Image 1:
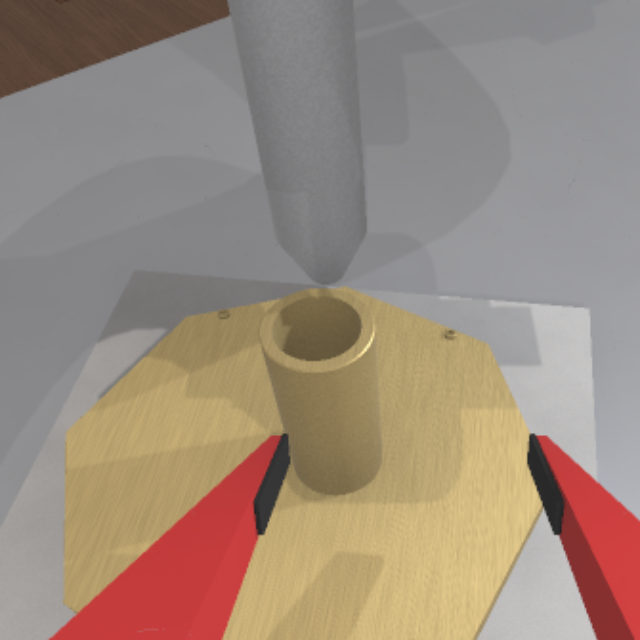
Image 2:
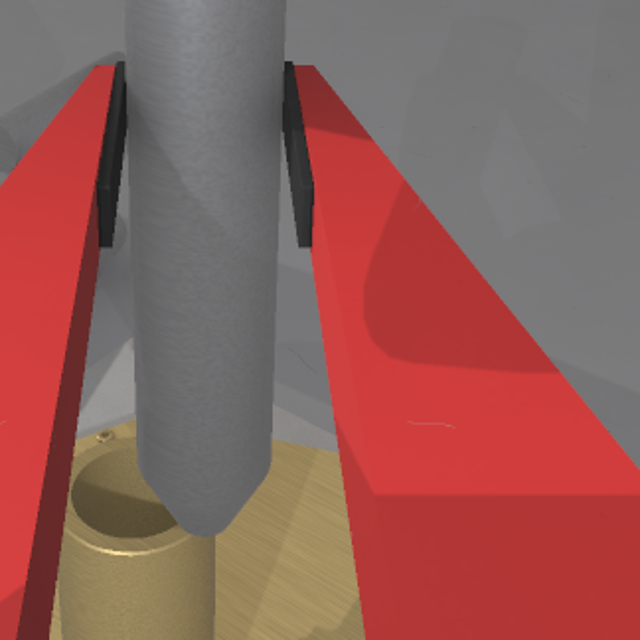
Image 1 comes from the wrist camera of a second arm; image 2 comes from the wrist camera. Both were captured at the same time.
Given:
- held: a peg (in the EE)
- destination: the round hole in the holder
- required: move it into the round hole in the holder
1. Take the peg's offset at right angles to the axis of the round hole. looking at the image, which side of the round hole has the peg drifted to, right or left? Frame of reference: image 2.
right

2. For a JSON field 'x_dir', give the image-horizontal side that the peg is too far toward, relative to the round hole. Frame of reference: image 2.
right

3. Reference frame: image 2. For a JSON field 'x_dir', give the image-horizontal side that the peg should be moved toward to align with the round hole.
left

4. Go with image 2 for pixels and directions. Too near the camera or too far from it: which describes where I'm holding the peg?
Too near the camera.
